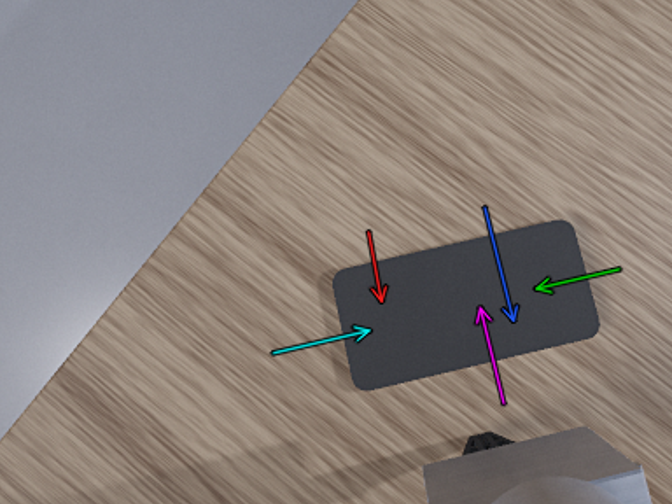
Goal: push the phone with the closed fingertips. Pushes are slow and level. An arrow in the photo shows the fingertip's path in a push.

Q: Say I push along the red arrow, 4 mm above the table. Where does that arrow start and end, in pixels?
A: From [368, 231] to [381, 301]

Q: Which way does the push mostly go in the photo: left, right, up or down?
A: down

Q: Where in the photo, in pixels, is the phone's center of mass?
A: [464, 303]

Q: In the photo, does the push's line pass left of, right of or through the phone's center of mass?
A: Left of it

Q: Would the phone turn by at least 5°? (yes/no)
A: yes
